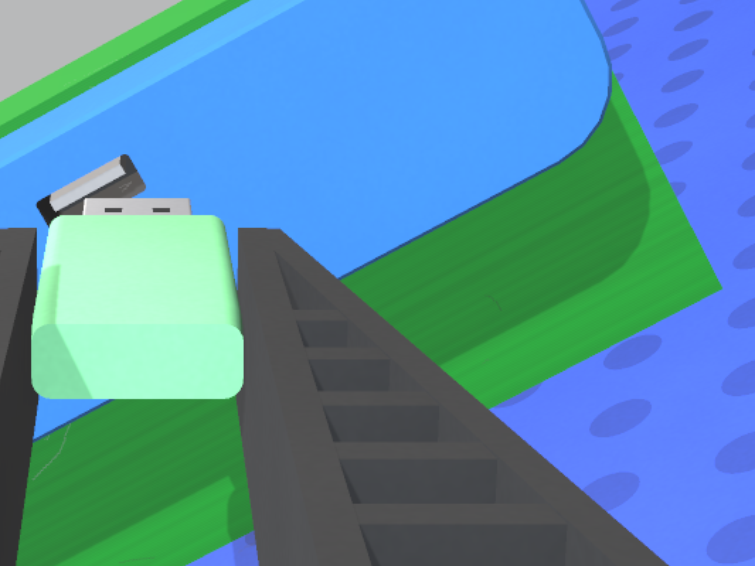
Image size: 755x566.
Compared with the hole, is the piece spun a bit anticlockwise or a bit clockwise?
clockwise

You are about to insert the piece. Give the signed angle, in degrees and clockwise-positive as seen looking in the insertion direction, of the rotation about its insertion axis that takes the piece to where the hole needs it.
-29.3°

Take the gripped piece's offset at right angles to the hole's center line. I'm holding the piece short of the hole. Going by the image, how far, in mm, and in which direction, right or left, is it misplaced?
5.5 mm, right

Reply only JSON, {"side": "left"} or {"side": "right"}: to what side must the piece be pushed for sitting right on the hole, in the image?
{"side": "left"}
